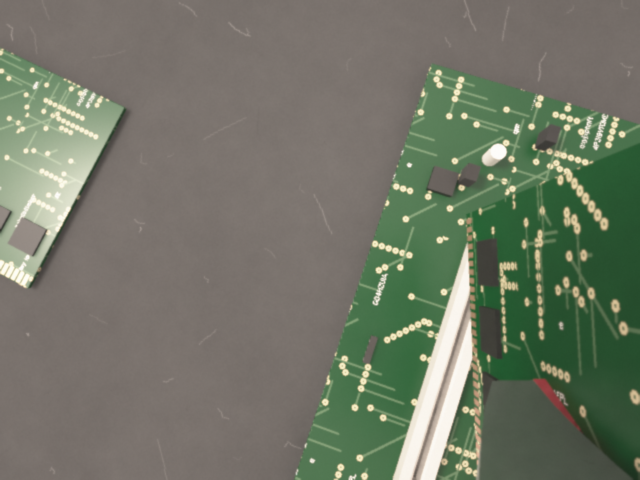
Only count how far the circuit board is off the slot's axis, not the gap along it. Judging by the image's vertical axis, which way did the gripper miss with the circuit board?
Down
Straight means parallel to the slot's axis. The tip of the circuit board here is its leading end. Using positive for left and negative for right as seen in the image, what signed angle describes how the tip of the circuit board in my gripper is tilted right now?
2°
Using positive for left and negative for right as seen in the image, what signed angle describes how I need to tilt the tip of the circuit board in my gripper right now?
-2°
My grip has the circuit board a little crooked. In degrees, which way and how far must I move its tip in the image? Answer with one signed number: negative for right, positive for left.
-2°
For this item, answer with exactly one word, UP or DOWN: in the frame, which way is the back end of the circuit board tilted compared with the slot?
DOWN
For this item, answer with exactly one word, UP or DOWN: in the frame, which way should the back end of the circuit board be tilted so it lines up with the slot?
UP
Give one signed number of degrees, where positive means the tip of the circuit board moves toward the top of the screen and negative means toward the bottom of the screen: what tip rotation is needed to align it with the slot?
-2
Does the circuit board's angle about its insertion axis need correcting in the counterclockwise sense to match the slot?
No.
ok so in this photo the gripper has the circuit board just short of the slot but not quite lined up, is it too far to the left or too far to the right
too far to the left
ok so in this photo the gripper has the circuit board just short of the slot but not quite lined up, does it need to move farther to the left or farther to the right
farther to the right
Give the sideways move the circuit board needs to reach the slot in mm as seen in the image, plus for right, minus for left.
+0.9 mm
